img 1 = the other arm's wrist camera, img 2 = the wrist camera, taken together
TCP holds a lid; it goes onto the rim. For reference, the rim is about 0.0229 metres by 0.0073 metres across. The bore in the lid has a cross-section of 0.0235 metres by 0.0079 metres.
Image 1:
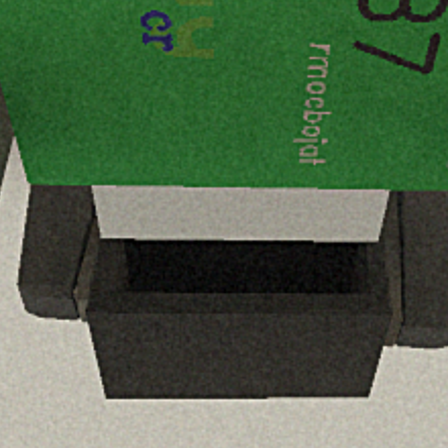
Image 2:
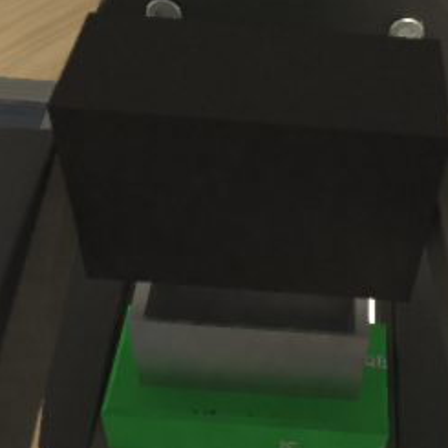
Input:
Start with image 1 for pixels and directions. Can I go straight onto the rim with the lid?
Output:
Yes. It's lined up and straight, so slide it straight on.

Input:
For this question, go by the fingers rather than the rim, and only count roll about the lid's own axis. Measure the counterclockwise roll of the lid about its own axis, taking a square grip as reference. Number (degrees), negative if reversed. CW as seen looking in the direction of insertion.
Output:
-5

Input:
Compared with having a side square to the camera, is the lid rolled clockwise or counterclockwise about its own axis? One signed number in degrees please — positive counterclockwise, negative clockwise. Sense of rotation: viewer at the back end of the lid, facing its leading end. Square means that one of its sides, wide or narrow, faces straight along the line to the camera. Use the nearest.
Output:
0

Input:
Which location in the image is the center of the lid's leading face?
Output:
[242, 254]

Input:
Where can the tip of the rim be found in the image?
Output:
[241, 202]

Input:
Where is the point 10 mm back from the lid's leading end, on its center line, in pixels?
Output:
[240, 306]

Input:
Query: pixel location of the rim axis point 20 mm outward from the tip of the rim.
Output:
[239, 314]

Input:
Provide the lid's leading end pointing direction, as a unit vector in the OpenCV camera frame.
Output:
[0.06, -0.71, -0.70]

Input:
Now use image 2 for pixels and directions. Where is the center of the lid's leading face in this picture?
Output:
[255, 241]

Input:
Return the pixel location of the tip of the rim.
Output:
[252, 298]

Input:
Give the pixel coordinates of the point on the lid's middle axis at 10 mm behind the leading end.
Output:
[256, 158]

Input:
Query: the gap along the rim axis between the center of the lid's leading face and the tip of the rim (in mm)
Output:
8.5

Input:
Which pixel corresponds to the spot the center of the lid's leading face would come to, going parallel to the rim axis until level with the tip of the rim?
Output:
[254, 299]

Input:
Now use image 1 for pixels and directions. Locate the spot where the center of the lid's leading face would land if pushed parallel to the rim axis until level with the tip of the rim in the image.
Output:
[243, 201]
